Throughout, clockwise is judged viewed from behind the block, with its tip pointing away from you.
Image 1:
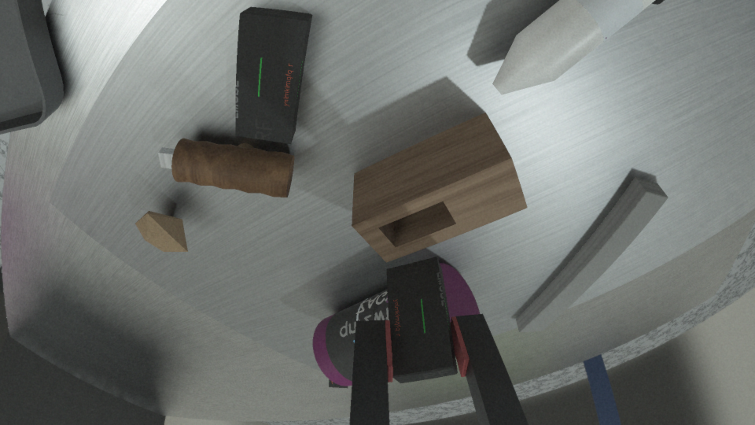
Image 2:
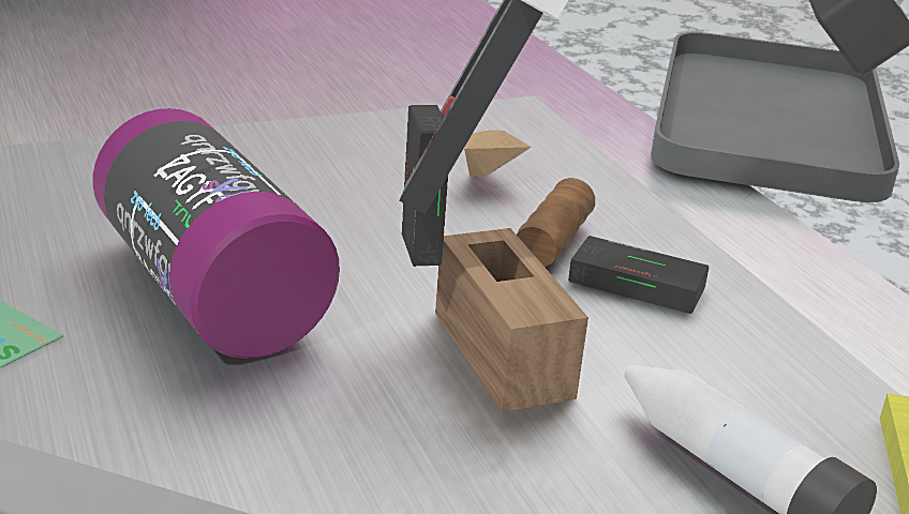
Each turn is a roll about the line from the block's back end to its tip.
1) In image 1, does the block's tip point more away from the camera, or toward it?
away
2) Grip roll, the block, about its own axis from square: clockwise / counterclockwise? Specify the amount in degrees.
counterclockwise, 20 degrees
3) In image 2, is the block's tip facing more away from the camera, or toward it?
away
